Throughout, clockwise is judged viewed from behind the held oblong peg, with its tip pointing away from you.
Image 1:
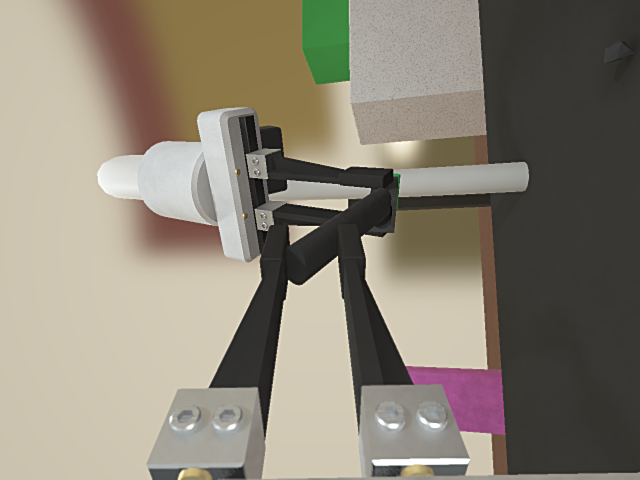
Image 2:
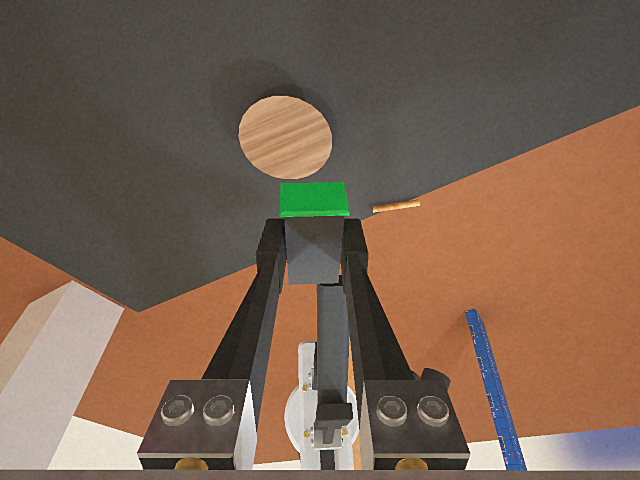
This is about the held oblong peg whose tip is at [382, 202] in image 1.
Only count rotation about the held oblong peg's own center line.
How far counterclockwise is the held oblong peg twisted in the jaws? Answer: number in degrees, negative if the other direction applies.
0
